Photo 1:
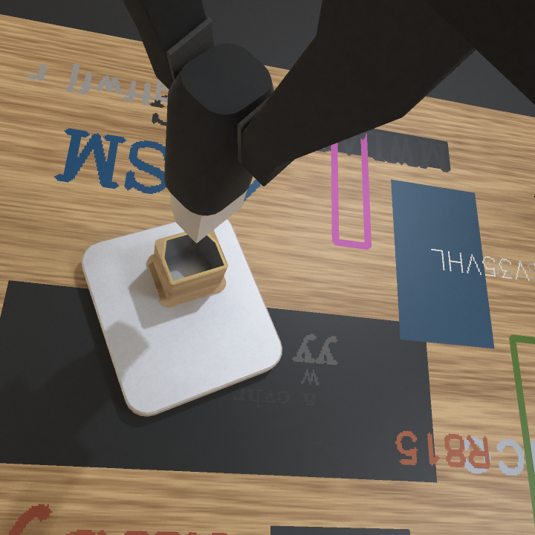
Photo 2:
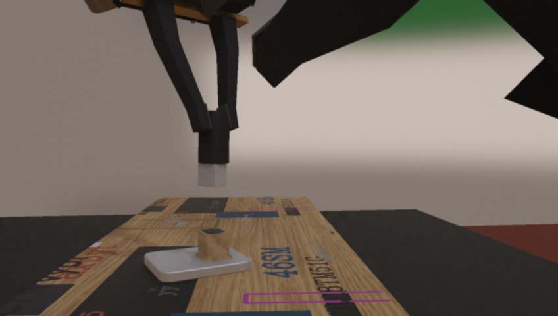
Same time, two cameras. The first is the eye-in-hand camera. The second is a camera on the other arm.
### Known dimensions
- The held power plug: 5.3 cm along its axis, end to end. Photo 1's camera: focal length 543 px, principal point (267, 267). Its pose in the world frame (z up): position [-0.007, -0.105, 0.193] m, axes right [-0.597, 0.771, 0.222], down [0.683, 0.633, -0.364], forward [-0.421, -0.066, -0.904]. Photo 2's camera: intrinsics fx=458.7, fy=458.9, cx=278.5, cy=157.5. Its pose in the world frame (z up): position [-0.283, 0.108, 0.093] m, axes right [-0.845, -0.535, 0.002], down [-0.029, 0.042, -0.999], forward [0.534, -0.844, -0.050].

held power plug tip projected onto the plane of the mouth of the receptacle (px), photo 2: (213, 231)
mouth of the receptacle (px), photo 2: (213, 231)

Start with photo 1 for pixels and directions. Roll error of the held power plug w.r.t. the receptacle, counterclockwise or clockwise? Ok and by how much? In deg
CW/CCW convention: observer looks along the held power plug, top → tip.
counterclockwise, 22 deg

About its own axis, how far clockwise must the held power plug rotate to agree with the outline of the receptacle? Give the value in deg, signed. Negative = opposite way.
+22
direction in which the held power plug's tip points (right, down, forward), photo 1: [-0.20, 0.38, 0.90]
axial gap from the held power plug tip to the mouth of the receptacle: 32 mm

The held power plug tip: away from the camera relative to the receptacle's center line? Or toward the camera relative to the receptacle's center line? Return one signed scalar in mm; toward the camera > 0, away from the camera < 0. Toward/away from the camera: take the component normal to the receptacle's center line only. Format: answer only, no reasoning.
0
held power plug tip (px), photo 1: (202, 208)
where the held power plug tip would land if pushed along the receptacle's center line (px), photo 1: (191, 253)
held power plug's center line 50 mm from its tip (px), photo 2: (214, 115)

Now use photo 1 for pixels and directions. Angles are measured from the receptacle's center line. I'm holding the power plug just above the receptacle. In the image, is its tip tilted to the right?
Yes

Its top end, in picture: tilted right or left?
left
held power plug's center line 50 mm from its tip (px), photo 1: (225, 87)
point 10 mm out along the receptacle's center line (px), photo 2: (213, 217)
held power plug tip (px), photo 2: (213, 186)
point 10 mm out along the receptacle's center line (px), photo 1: (194, 241)
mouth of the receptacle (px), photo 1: (191, 254)
